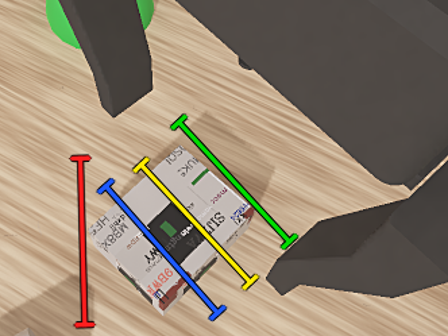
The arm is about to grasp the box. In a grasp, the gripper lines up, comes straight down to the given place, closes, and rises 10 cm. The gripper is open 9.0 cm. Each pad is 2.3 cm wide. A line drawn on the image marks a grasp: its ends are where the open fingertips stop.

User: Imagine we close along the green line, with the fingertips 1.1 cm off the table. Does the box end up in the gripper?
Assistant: No.
